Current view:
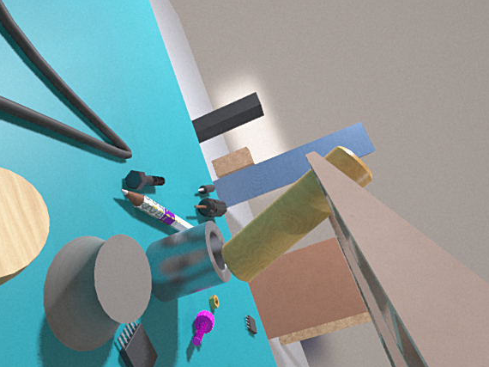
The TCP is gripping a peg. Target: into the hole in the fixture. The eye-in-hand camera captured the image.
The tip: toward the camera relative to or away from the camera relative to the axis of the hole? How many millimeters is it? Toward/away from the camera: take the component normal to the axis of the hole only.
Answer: Toward, 13.2 mm
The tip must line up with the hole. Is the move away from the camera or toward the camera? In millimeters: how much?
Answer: Away, 13.2 mm
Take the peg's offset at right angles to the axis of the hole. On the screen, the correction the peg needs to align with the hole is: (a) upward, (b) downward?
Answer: (a) upward
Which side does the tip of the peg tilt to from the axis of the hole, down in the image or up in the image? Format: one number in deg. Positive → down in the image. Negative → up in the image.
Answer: +19
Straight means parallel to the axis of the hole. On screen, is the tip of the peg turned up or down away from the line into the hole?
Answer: down
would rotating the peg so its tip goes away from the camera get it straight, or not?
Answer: no
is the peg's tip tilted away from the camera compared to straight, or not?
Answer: yes
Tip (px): (234, 264)
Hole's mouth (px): (218, 250)
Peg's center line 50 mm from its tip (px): (297, 210)
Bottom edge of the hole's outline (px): (224, 269)
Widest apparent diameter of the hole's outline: 40 px
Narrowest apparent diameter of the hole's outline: 12 px
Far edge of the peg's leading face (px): (240, 261)
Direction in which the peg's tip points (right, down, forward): [-0.72, 0.68, 0.15]
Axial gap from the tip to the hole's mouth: 11.2 mm
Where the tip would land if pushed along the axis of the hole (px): (217, 270)
